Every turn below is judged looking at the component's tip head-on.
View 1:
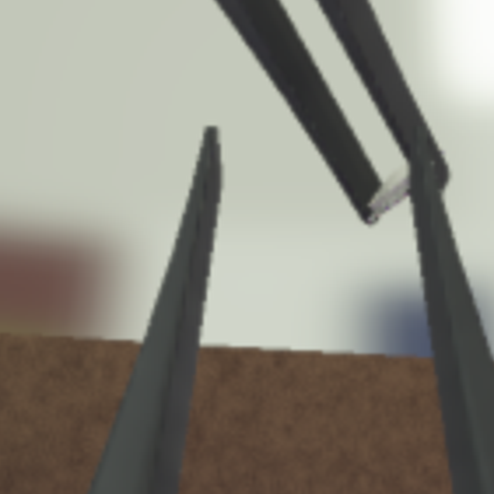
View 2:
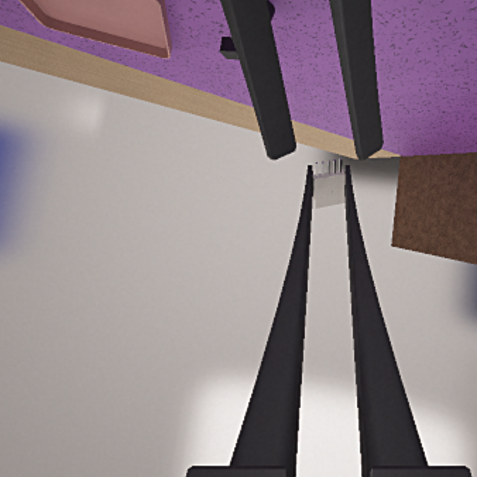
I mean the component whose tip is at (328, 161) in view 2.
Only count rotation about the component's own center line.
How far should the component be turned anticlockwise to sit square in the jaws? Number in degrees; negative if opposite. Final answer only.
-14
